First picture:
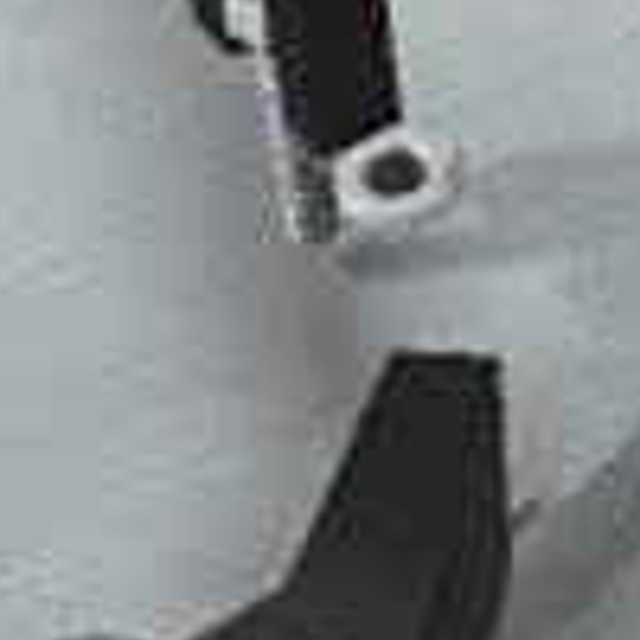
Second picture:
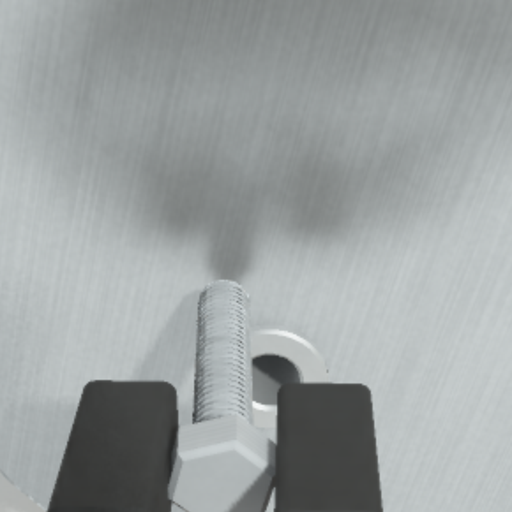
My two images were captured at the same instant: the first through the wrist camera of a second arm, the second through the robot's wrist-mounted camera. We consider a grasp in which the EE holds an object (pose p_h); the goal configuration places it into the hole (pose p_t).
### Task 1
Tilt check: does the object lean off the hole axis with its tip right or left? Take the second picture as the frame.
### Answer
left

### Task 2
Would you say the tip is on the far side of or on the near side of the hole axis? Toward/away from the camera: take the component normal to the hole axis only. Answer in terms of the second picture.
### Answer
near side

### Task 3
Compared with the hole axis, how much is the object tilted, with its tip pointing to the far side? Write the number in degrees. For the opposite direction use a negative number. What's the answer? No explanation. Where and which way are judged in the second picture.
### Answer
-4

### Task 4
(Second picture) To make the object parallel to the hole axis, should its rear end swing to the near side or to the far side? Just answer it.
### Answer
near side
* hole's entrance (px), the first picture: (396, 170)
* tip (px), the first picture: (314, 229)
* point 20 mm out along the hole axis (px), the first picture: (372, 41)
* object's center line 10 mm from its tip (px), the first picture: (304, 159)
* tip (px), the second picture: (224, 301)
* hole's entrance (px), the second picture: (269, 382)
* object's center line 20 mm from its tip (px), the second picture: (223, 404)
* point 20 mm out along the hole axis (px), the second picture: (266, 477)
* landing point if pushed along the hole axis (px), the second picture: (226, 287)
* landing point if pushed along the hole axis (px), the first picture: (320, 251)

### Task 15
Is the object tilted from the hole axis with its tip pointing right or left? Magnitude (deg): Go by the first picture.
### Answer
3° left

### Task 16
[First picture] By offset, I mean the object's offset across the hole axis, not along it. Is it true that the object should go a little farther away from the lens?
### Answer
Yes

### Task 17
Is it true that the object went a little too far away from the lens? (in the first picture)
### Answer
No
